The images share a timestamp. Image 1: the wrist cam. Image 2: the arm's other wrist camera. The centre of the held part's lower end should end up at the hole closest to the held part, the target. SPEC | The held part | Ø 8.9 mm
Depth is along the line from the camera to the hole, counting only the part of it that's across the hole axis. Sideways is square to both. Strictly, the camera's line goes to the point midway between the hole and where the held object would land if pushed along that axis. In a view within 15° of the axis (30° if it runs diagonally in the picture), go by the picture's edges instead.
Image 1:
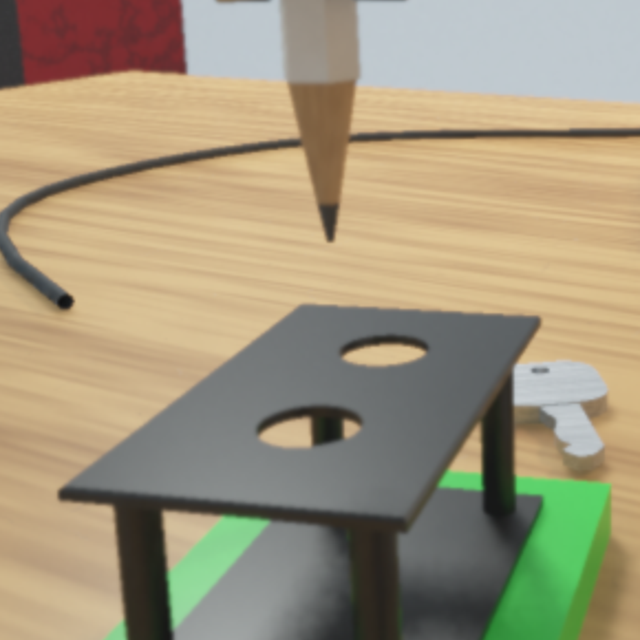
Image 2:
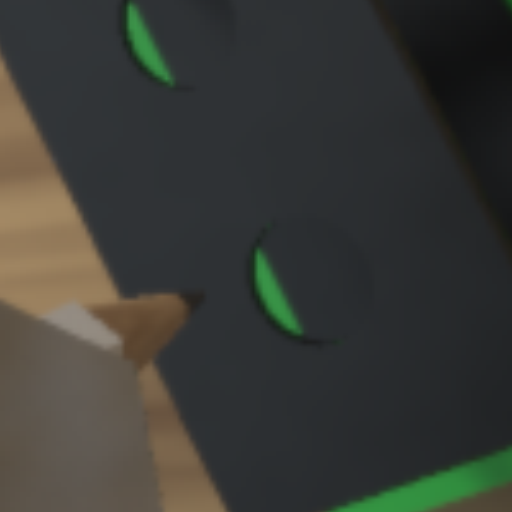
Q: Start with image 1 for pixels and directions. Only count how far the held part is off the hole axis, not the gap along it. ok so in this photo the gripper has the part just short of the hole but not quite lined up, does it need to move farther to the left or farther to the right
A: farther to the left
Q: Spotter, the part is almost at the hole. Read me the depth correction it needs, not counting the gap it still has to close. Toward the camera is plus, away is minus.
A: +2 mm
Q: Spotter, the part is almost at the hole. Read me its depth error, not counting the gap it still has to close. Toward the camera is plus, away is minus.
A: -2 mm
